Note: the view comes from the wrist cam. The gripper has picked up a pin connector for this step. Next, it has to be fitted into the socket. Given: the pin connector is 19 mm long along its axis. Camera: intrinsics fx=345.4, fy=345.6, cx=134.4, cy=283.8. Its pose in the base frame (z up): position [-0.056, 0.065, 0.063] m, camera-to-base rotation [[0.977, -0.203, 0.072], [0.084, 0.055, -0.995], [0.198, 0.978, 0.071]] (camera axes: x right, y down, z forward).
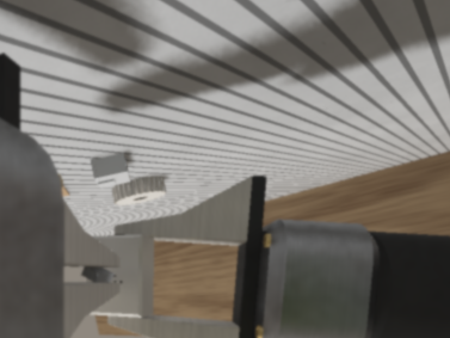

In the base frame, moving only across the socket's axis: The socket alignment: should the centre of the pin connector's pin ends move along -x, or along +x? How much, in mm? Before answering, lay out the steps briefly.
Move down in the image ≈ 3.0 mm, along [-0.19, 0.04, 0.98]
Move farther from the camera ≈ -0.1 mm, along [-0.89, -0.44, -0.15]
x: 3.0 × -0.19 + -0.1 × -0.89 = -0.5 mm
Final answer: -x, 0.5 mm
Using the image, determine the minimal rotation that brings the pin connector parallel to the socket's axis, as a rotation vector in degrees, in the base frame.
[0, 0, 0]
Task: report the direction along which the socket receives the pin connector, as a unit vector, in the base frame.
[0.42, -0.90, 0.12]
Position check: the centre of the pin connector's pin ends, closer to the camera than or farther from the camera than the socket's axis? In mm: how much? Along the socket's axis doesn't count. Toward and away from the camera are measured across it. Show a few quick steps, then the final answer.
Tip at (112,274), socket at (118,282)
Gap along the axis ≈ 4.7 mm
Pushed straight in, it lands at (117,274)
Its miss has a component of 0.3 px farther from the camera
Scale that way ≈ 2.24 px/mm
Offset = 0.3 / 2.24 = 0.1 mm
Final answer: farther, 0.1 mm
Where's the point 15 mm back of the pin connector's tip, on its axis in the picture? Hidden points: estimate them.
(95,274)
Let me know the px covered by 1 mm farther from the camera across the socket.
2.2
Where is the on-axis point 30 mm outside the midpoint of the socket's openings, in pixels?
(81,283)
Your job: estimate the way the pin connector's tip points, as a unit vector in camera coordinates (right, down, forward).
[0.36, -0.02, 0.93]
